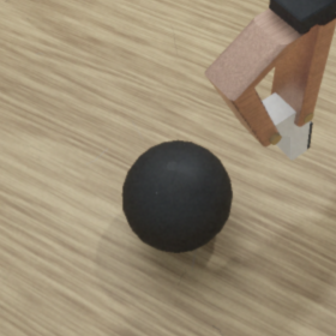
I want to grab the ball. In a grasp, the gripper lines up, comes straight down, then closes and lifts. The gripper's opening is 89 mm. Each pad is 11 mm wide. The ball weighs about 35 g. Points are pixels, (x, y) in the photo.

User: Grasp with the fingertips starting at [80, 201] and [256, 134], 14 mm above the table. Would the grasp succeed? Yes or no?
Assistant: No
